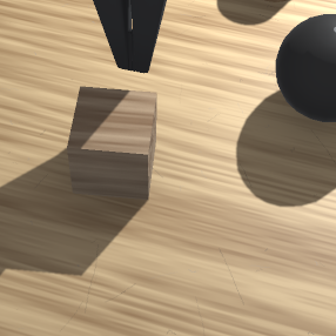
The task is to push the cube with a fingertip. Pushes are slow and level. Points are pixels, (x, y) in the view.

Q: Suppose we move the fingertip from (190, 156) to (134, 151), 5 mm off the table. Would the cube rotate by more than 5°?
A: Yes.
